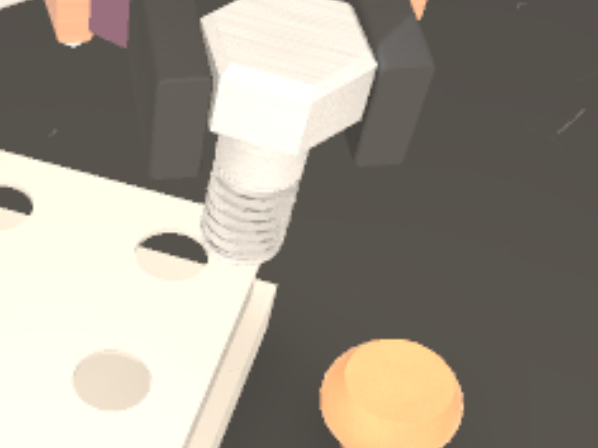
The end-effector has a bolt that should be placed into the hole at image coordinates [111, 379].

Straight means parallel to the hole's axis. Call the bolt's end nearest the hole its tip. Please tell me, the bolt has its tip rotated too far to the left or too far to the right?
Too far to the left.
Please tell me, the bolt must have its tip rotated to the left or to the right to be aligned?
To the right.
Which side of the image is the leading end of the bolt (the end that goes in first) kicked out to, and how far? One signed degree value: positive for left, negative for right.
2°
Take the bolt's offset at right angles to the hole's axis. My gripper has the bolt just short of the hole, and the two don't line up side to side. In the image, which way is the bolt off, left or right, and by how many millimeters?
Right, 26.7 mm
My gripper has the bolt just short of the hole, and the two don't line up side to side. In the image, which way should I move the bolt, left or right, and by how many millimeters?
Left, 26.7 mm
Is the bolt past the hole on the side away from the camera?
Yes
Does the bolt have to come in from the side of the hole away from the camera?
Yes
